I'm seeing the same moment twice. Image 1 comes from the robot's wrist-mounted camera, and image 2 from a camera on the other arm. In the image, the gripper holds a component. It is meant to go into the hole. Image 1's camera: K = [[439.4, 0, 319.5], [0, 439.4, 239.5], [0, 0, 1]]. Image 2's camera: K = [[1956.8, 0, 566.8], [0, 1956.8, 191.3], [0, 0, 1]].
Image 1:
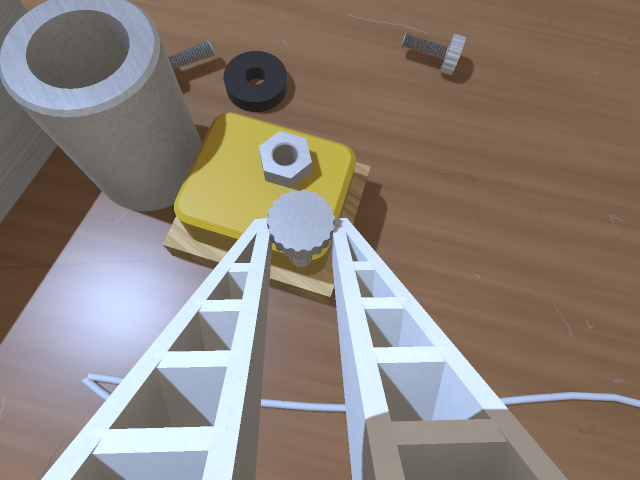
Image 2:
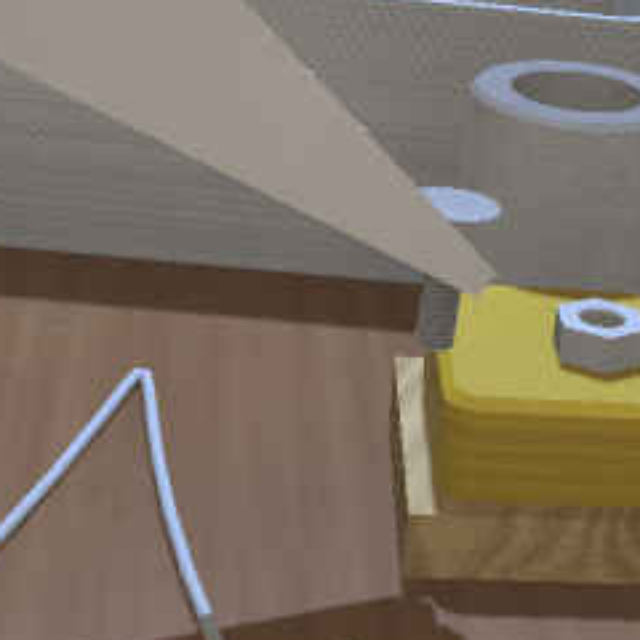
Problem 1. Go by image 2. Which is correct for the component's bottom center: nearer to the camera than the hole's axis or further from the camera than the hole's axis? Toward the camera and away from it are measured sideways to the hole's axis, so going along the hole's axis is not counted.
nearer

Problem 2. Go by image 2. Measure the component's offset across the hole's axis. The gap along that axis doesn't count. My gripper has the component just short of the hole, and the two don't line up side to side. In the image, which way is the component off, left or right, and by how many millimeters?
Left, 25.2 mm

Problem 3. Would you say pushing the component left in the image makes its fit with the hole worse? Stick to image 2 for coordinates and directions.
Yes
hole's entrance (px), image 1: (285, 154)
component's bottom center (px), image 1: (301, 256)
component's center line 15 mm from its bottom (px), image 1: (301, 233)
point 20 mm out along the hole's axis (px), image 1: (281, 109)
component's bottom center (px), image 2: (434, 343)
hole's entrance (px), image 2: (602, 317)
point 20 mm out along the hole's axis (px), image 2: (617, 199)
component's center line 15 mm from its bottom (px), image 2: (447, 251)
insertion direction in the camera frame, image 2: [-0.11, 0.93, 0.34]
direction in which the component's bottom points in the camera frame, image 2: [-0.15, 0.93, 0.33]
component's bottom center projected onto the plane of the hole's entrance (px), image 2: (434, 345)
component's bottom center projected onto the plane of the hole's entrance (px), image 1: (301, 256)

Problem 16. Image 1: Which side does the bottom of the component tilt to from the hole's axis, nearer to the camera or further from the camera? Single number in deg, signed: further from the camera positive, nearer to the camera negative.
-2

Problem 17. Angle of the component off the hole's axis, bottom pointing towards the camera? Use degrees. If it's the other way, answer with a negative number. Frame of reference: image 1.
2
